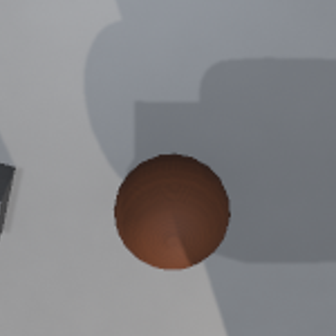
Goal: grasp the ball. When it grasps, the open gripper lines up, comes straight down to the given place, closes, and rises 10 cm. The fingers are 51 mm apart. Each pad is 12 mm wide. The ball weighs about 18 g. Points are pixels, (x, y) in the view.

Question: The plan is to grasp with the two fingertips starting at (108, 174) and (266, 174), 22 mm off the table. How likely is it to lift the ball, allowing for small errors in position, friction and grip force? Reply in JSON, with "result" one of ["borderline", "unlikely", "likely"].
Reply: {"result": "borderline"}
